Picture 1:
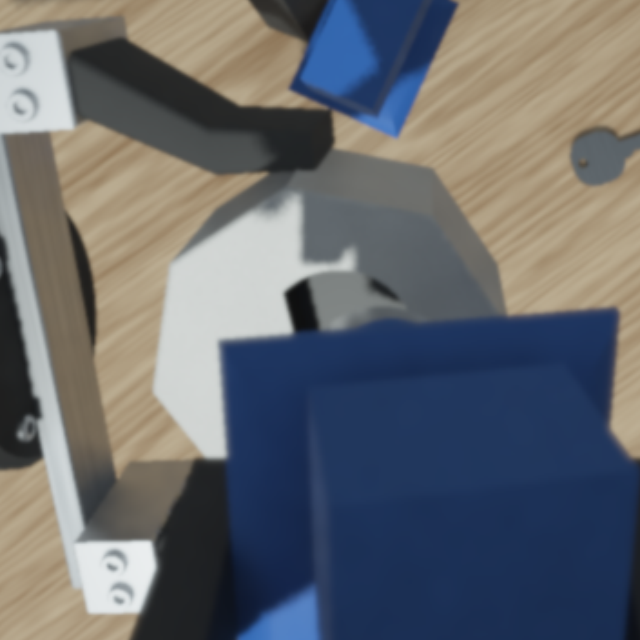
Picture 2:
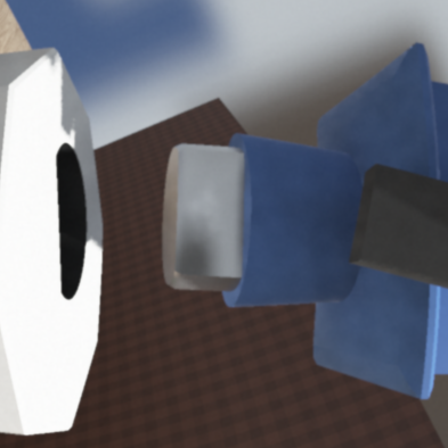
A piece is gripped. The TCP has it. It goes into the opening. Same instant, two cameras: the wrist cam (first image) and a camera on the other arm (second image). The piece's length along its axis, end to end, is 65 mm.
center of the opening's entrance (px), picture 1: (340, 340)
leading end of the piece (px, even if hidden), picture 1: (375, 376)
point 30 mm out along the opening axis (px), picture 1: (318, 428)
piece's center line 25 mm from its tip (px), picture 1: (403, 468)
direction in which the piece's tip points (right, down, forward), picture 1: [-0.20, -0.31, 0.93]
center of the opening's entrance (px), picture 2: (70, 221)
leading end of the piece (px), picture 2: (171, 215)
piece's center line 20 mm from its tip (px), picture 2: (280, 222)
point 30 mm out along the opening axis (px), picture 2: (251, 218)
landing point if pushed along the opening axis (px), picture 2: (79, 217)
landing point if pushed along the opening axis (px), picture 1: (381, 333)
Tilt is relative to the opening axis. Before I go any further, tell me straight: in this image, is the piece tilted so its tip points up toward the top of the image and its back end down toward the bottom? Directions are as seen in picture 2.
Yes
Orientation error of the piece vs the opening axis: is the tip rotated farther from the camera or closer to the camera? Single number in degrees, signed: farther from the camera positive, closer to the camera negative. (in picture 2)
-11.9
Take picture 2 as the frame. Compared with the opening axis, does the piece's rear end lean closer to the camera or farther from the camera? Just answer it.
farther
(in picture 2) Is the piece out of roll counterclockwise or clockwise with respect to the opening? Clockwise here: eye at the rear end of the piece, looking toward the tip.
clockwise
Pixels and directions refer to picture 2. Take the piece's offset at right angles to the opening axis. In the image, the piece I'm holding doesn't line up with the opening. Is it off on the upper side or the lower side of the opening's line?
upper
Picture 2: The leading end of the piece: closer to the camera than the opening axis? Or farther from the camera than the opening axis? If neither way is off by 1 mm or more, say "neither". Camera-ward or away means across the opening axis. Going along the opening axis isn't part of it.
farther
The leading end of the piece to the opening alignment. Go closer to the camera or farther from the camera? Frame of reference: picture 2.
closer
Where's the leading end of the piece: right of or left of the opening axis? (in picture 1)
right
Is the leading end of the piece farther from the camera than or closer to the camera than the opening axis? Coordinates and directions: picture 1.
closer
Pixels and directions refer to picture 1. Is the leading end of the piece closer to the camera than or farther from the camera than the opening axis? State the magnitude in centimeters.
0.29 cm closer
